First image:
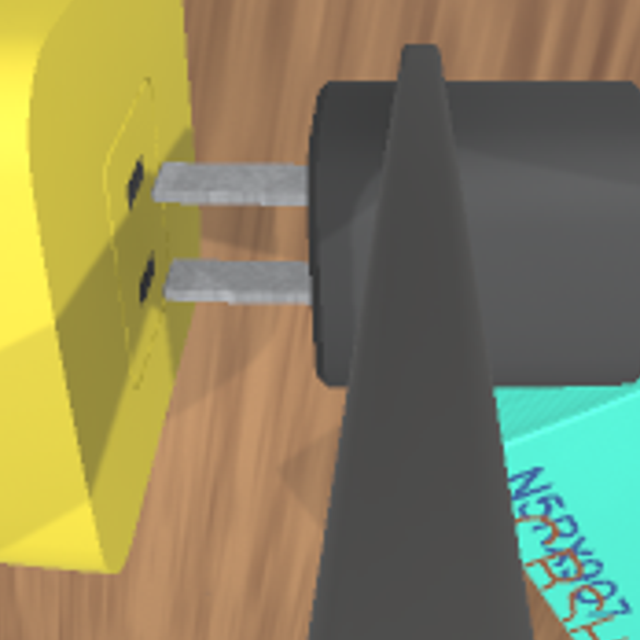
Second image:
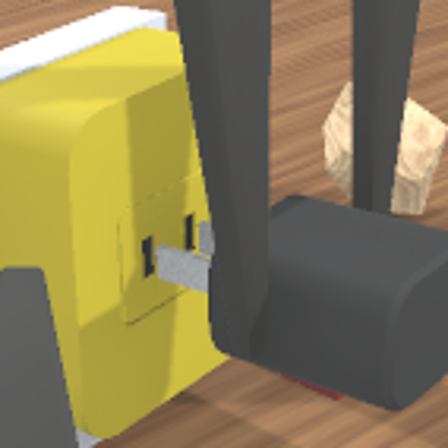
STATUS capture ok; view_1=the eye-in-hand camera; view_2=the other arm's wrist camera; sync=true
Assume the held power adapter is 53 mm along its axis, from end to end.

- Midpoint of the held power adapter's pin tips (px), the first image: (161, 231)
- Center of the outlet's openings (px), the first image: (141, 231)
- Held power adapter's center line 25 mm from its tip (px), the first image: (387, 235)
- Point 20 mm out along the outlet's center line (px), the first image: (320, 235)
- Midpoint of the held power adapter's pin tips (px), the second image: (179, 248)
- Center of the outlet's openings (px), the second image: (169, 244)
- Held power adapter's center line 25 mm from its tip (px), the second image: (293, 281)
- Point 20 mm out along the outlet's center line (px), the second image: (258, 271)
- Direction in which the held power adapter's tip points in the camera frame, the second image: [-0.73, -0.22, 0.65]
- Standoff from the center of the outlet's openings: 2.3 mm
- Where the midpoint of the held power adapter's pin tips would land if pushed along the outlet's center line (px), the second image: (169, 245)
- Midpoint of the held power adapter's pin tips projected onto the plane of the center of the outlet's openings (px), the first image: (141, 231)
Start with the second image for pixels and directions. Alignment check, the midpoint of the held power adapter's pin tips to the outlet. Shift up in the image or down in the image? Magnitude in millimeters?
Up, 0.1 mm
